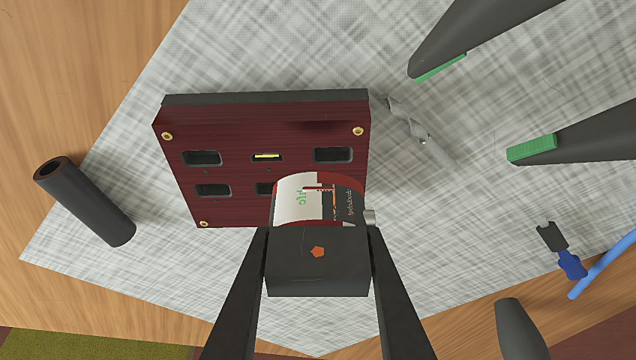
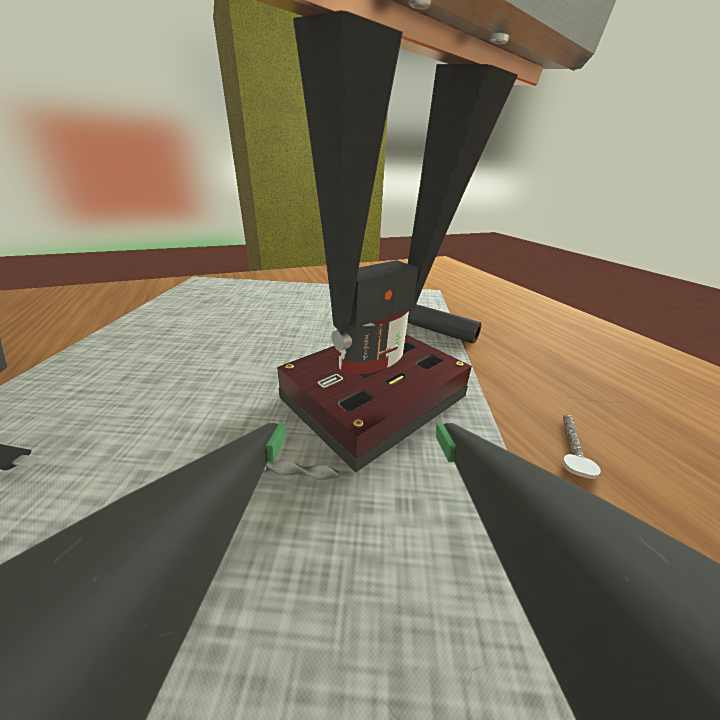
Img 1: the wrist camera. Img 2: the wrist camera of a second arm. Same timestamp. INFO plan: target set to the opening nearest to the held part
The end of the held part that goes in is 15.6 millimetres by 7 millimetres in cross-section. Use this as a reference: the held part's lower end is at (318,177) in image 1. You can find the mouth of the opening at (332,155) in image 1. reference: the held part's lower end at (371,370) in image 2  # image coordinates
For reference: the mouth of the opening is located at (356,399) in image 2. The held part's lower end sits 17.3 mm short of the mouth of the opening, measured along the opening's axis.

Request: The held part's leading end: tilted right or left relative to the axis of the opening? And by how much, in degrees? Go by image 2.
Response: 1 deg left
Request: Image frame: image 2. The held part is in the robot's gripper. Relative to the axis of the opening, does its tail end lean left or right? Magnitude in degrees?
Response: 1 deg right
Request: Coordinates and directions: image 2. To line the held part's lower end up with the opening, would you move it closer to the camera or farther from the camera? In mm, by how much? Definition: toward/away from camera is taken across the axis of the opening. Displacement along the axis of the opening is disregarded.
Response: 2.2 mm closer
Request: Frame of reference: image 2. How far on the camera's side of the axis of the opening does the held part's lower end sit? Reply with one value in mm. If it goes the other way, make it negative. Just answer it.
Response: -2.2
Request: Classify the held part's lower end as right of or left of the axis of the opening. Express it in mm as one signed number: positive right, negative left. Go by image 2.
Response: 7.1
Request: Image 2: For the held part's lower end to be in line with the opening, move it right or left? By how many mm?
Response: 7.1 mm left
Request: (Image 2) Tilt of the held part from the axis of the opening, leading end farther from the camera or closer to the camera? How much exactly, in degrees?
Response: 1 deg farther
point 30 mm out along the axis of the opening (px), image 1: (334,204)
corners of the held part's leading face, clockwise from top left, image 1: (301,171), (334,171), (333,182), (302,182)
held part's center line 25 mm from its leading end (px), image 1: (318,222)
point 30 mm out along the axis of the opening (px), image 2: (357,350)
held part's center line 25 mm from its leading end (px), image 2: (374,326)
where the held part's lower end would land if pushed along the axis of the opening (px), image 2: (369,397)
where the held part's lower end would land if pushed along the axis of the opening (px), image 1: (318,150)
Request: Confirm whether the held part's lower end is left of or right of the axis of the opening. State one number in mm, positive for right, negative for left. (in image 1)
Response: -6.7
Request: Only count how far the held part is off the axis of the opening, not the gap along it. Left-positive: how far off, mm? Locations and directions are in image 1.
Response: 6.7 mm
